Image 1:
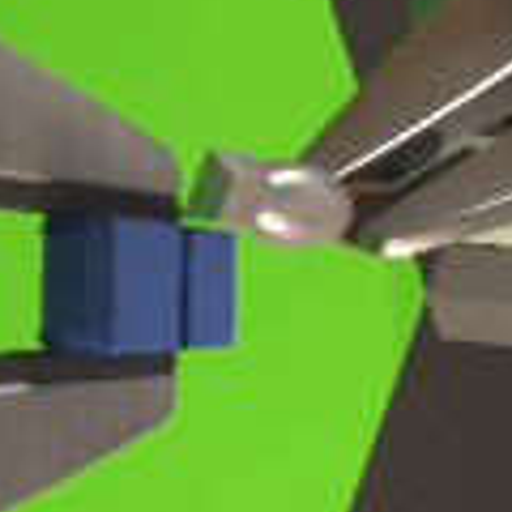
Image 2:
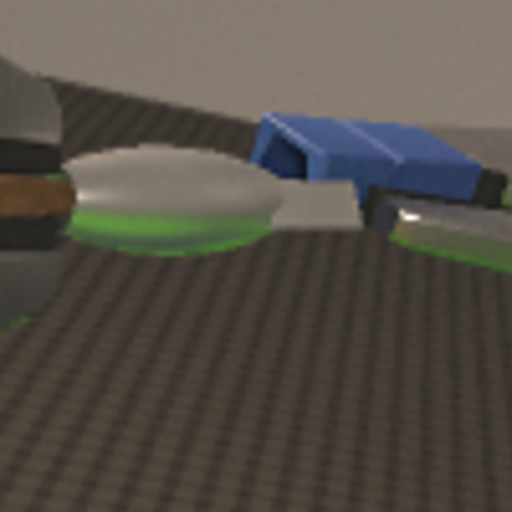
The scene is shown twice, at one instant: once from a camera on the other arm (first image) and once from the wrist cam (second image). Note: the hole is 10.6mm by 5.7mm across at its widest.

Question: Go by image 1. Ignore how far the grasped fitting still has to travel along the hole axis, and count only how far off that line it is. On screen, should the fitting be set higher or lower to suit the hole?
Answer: lower

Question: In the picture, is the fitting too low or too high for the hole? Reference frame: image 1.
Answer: It's too high in the picture.
